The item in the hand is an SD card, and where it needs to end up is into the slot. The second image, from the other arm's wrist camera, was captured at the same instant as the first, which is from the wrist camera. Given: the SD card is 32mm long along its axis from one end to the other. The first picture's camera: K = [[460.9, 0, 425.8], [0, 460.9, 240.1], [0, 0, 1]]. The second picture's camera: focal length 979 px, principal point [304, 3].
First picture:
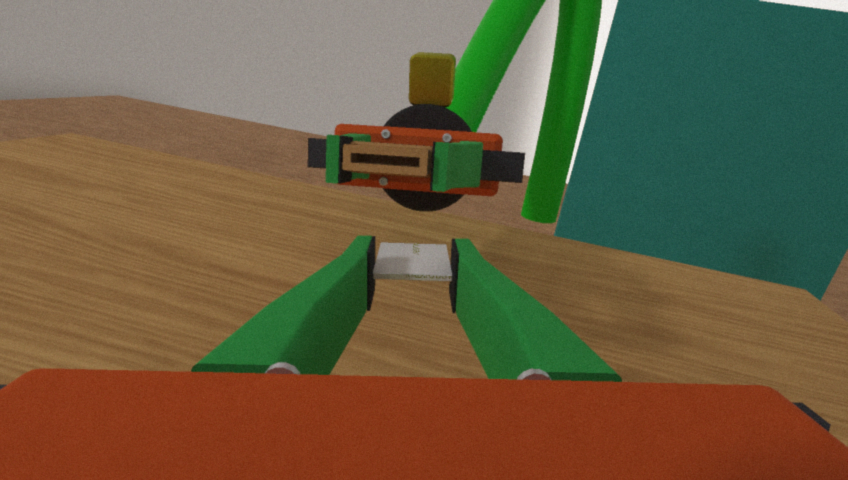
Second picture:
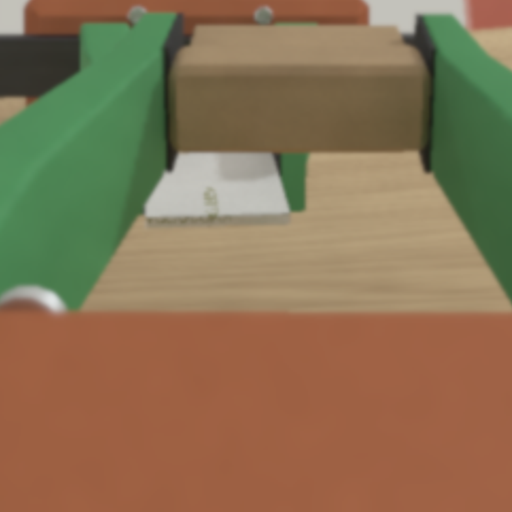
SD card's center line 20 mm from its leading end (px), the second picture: [213, 179]
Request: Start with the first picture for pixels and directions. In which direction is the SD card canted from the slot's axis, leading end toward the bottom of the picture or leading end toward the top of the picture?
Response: Up
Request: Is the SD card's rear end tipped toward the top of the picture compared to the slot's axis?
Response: No
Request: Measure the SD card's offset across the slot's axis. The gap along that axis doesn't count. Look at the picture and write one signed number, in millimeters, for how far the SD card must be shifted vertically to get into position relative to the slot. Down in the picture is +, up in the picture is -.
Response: -31 mm
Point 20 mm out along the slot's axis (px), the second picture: [294, 18]
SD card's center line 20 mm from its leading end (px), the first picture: [412, 264]
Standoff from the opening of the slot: 4 mm
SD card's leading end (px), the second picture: [218, 221]
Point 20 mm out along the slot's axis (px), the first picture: [374, 160]
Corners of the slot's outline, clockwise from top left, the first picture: [350, 152], [419, 157], [419, 167], [350, 162]
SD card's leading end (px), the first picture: [413, 246]
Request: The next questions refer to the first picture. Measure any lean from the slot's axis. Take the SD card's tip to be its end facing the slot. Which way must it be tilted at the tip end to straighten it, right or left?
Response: right
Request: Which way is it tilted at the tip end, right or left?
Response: left
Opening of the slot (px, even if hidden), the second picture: [296, 54]
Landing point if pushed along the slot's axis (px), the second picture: [216, 232]
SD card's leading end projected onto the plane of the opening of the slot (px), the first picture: [414, 244]
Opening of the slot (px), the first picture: [384, 160]
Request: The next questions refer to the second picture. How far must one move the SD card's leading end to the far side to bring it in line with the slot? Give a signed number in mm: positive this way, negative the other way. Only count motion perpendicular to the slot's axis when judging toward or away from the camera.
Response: -31
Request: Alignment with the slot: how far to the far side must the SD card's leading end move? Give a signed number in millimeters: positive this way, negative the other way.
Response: -31
